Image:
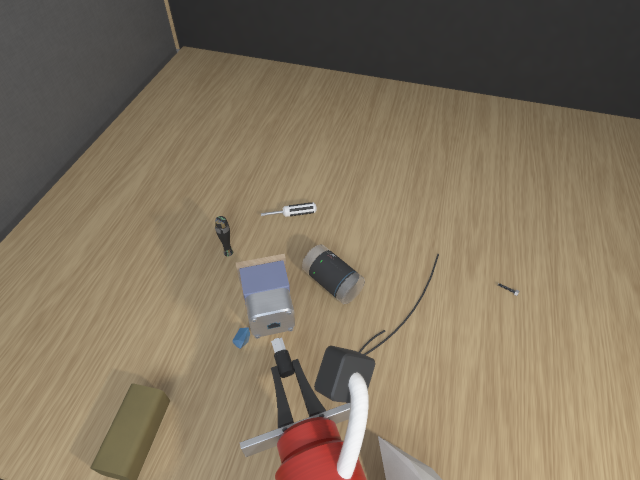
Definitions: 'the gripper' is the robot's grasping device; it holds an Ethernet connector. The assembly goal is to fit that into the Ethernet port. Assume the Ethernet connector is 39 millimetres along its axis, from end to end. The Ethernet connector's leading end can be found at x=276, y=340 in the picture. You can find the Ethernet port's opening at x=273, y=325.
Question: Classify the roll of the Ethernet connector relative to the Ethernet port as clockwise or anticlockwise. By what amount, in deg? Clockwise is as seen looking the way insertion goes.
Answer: Can't tell exactly from this view: probably between 25° clockwise and 17° anticlockwise. I'd look again from closer, or from another side.

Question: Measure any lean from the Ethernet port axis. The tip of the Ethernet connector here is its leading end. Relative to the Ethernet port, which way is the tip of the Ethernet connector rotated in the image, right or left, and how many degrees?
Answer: Left, 6 degrees

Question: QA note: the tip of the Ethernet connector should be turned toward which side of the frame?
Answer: Right

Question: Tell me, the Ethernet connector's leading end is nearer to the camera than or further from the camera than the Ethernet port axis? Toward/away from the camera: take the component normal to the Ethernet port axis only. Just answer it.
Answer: Further

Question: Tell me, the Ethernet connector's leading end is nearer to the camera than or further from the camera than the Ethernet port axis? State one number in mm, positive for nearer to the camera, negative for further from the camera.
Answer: -11.7
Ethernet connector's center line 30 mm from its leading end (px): x=285, y=366
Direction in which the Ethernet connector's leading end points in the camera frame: [-0.34, -0.72, 0.61]
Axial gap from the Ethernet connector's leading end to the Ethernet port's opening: 11.3 mm
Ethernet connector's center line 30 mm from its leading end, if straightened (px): x=282, y=367
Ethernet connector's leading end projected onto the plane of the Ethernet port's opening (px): x=274, y=331
